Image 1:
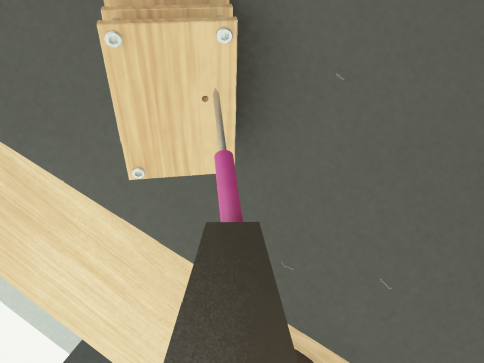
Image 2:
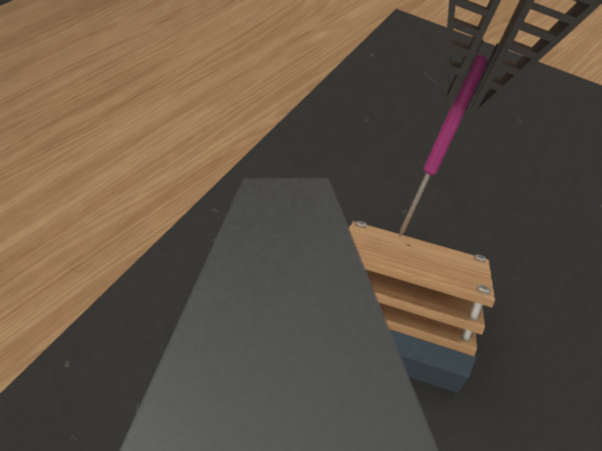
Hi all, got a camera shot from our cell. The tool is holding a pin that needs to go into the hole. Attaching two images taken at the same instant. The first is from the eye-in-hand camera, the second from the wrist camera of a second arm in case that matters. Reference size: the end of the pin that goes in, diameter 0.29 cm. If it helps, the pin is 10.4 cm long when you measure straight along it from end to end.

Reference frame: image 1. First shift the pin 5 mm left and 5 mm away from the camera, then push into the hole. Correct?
Not yet. Tilt the pin's back end 2 deg right and 8 deg towards the camera, pivoting on its tip. Then make that move, and push it straight in.
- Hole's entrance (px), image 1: [205, 98]
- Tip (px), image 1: [215, 88]
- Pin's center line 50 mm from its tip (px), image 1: [225, 173]
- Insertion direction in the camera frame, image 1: [-0.14, -0.66, 0.73]
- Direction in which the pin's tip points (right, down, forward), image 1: [-0.12, -0.76, 0.64]
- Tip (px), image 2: [399, 236]
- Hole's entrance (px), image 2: [408, 244]
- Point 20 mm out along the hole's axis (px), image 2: [418, 211]
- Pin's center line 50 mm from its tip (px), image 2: [436, 156]
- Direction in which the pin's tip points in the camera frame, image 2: [-0.32, 0.87, 0.38]
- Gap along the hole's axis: 2 mm
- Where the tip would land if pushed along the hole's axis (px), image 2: [398, 239]
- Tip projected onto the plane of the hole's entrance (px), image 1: [214, 86]
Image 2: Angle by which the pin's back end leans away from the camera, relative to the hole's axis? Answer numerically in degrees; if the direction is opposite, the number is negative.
-1
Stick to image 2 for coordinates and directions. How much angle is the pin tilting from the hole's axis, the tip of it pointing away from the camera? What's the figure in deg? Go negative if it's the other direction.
1
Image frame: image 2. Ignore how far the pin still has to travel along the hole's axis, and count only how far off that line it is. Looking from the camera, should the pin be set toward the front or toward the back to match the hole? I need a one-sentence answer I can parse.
It should be set toward the front.
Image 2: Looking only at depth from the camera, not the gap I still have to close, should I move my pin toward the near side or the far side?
Toward the near side.
